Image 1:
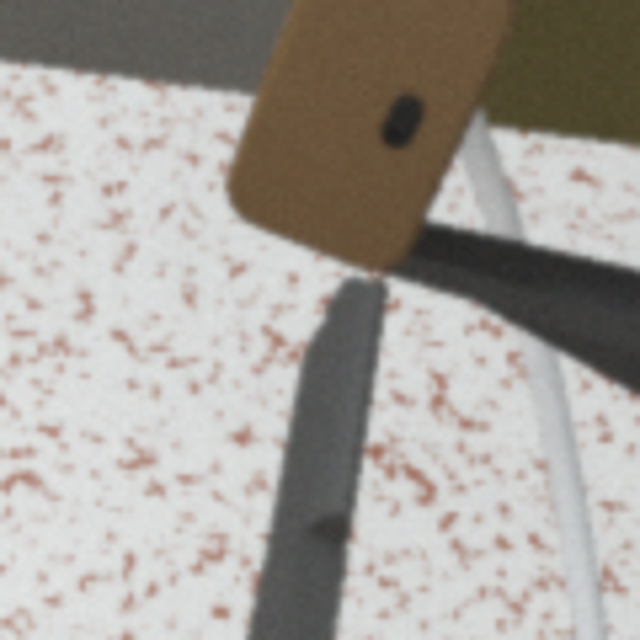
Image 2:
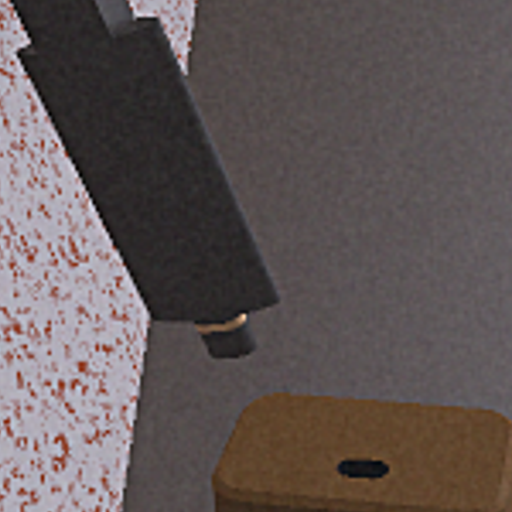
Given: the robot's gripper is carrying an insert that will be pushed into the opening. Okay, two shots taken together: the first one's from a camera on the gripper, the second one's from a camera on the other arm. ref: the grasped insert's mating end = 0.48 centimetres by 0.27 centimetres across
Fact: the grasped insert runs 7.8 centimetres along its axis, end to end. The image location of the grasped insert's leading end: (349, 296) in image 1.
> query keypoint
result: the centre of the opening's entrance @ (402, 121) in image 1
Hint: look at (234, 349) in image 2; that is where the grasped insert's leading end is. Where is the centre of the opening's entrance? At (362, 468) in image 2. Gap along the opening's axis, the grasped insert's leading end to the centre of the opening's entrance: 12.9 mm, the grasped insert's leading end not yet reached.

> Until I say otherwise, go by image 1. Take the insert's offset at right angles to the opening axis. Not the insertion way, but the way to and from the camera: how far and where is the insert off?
11.0 mm too far from the camera
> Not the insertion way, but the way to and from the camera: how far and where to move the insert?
11.0 mm closer to the camera
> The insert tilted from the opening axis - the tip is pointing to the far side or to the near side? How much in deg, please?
near side, 16.6°
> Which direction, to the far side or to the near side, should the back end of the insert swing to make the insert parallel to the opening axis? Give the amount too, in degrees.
near side, 16.6°
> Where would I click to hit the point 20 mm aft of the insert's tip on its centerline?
(320, 465)
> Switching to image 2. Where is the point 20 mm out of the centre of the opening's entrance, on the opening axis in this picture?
(353, 284)
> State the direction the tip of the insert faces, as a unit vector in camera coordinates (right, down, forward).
[0.30, 0.78, 0.55]
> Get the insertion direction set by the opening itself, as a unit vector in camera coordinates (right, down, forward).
[0.02, 0.83, 0.55]
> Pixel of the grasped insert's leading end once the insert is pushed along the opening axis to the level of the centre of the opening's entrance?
(247, 463)
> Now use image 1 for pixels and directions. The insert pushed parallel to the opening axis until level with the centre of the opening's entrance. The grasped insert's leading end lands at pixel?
(360, 237)
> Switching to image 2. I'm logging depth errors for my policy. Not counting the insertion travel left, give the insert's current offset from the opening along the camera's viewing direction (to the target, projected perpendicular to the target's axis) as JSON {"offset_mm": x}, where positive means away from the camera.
{"offset_mm": 2.3}
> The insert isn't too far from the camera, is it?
Yes, it is.
